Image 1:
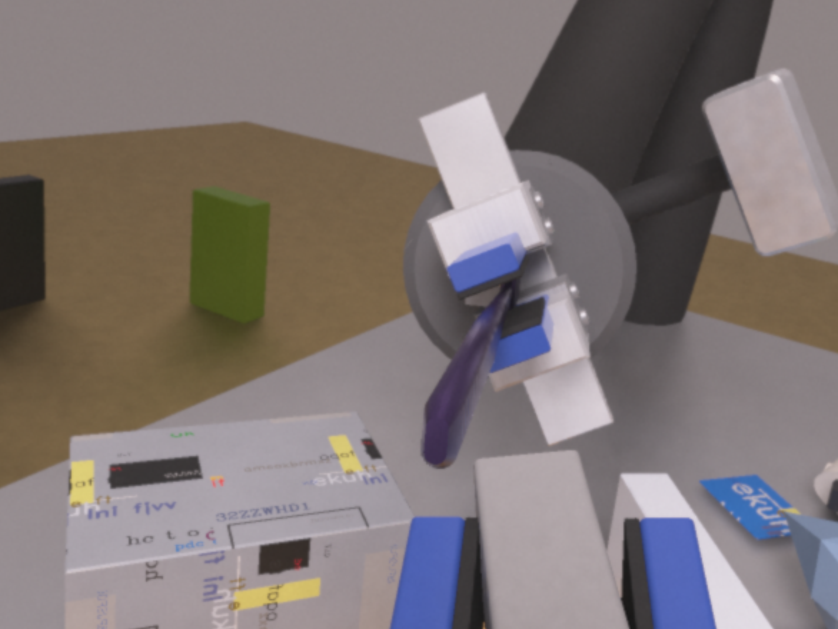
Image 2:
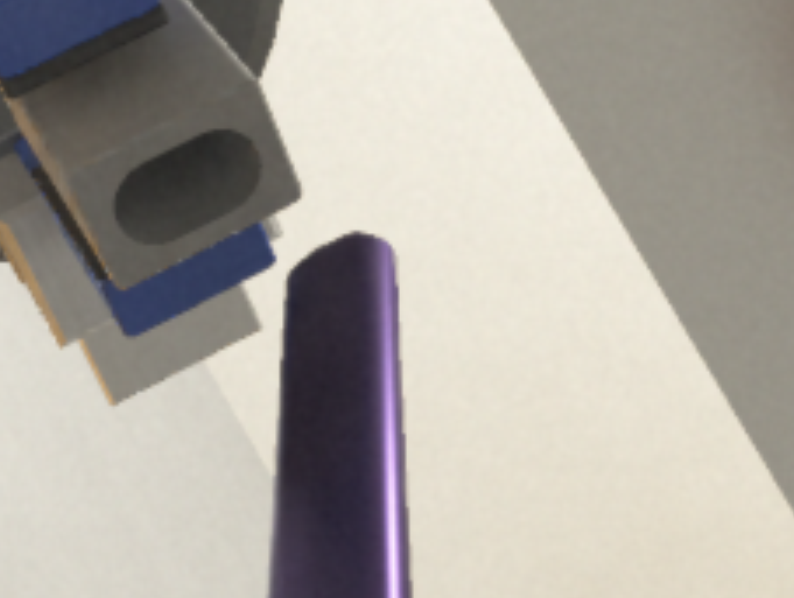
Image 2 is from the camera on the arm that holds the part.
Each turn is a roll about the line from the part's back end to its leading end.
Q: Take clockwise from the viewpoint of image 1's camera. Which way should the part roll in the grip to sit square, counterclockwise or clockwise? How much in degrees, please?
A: 27 deg counterclockwise

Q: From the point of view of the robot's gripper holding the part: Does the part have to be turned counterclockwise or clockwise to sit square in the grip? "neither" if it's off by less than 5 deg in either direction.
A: Clockwise
